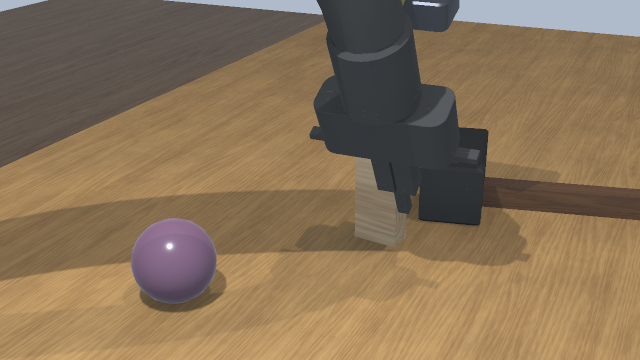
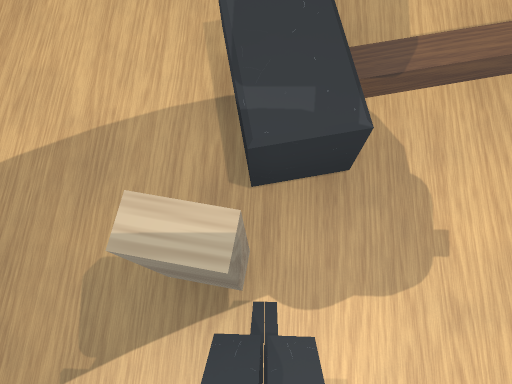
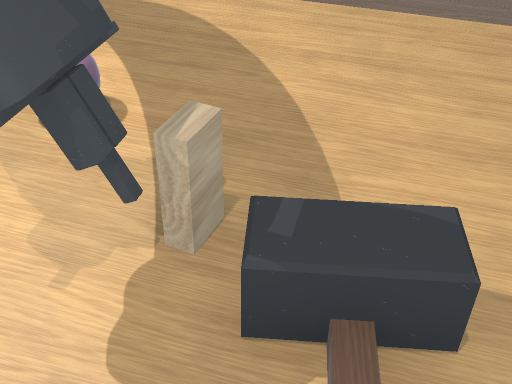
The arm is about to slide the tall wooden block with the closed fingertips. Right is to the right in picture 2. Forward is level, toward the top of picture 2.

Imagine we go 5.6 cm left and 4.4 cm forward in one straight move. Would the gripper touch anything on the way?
Yes.
